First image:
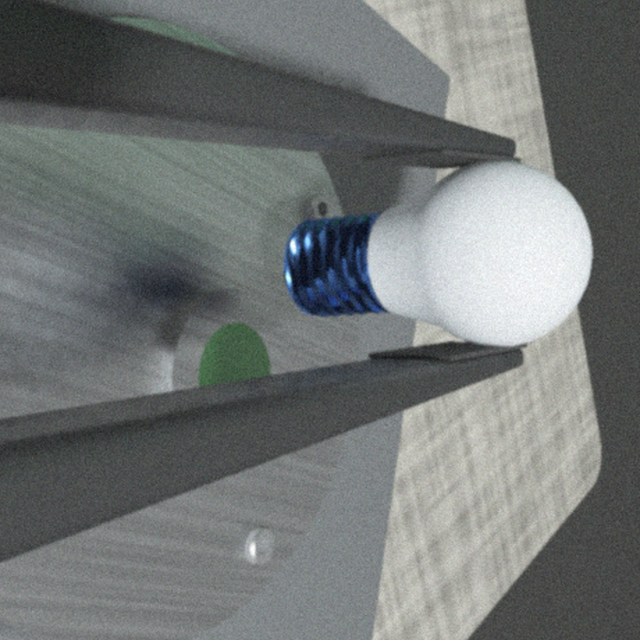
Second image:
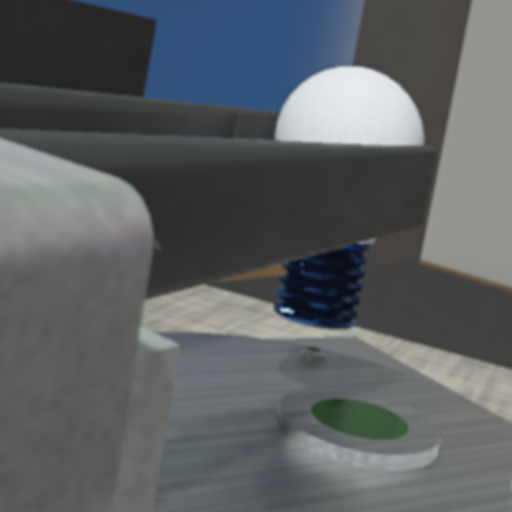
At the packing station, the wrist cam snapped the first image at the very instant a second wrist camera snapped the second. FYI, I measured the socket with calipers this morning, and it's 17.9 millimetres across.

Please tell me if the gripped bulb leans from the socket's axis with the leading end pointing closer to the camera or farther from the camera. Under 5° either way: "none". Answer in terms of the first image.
none
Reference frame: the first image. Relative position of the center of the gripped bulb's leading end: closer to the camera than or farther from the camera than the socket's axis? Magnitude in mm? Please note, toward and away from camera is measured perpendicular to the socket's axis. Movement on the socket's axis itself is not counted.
5 mm farther
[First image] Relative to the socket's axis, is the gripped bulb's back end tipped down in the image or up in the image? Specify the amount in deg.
1.4° up
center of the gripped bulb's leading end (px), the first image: [311, 268]
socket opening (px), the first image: [236, 375]
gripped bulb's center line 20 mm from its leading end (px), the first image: [412, 260]
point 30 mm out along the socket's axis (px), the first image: [380, 376]
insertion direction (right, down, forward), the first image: [-0.86, 0.06, 0.51]
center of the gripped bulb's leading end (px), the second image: [313, 318]
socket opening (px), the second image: [359, 418]
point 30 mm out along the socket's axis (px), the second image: [391, 256]
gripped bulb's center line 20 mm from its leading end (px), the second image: [333, 218]
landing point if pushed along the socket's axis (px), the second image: [302, 379]
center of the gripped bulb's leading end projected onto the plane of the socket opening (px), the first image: [255, 271]
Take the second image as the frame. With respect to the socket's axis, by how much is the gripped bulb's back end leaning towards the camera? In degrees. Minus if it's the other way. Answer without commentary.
-3.2
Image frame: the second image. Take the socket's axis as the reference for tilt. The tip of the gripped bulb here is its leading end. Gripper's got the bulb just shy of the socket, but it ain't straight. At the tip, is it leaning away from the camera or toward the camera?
Toward
